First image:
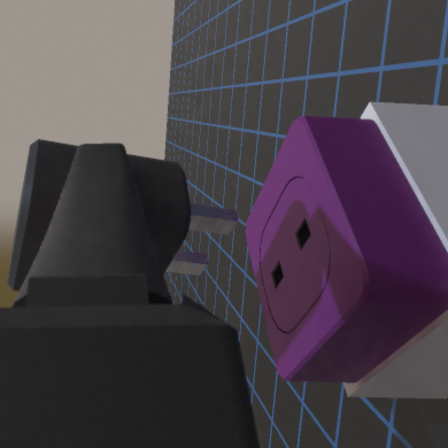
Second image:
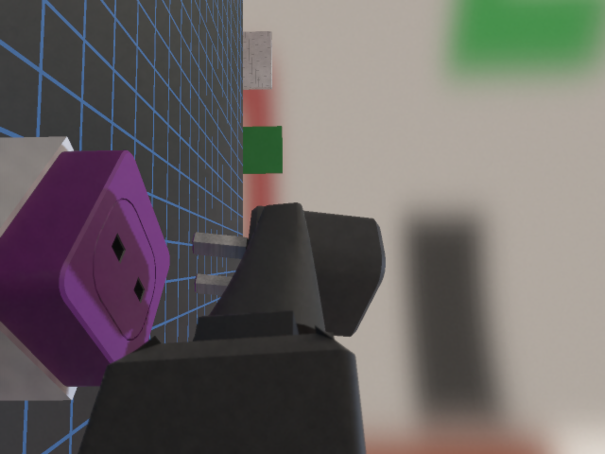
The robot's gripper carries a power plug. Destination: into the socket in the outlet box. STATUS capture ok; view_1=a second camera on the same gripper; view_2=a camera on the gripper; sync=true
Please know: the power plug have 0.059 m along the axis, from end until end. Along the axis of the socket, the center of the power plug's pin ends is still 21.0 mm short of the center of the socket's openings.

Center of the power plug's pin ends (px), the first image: (218, 245)
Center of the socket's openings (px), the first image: (289, 255)
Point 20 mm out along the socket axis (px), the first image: (222, 253)
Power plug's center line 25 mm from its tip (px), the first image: (137, 233)
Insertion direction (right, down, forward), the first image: [1.00, 0.04, 0.05]
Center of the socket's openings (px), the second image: (129, 270)
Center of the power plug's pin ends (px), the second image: (194, 264)
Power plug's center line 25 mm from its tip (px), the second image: (268, 271)
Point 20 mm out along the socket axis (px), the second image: (189, 269)
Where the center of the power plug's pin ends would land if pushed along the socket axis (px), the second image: (132, 265)
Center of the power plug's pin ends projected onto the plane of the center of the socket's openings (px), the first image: (287, 247)
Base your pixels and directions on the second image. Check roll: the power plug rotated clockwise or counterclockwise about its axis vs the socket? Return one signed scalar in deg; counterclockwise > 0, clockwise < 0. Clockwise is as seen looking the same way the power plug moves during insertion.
1
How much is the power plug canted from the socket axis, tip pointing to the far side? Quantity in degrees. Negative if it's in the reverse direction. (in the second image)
-8
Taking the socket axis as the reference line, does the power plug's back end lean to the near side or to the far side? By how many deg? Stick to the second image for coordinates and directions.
8° to the far side
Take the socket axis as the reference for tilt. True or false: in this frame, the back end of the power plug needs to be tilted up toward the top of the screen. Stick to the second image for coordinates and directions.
True
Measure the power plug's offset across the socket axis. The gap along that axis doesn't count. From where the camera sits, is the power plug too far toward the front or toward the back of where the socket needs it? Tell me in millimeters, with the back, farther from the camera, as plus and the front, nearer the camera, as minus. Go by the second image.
+2.0 mm
